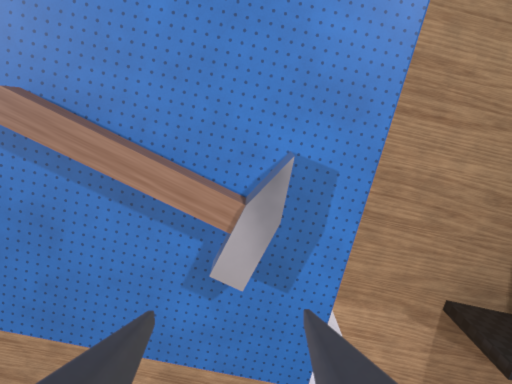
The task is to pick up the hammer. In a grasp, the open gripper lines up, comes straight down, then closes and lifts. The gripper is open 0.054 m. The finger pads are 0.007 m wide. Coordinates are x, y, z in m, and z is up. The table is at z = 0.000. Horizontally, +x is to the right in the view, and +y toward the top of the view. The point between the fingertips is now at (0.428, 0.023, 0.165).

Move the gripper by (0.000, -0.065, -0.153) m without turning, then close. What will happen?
It slips out as the fingers close.
